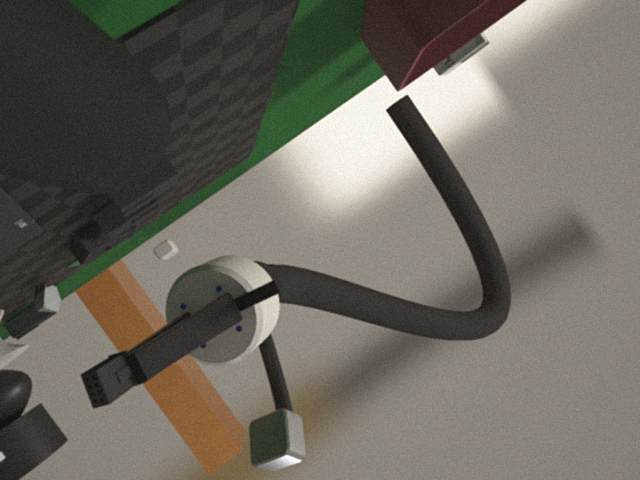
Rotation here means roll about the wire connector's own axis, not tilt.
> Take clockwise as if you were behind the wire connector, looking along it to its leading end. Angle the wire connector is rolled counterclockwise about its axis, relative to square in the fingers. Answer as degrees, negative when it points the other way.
+8

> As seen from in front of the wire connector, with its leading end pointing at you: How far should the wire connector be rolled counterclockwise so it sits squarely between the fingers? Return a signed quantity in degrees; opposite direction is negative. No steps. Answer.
+8
